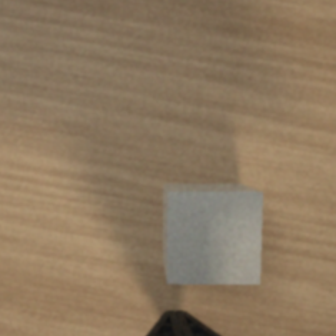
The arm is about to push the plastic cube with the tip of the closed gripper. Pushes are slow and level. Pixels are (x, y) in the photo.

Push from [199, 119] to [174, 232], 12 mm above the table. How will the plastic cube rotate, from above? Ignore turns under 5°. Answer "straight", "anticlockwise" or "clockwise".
anticlockwise
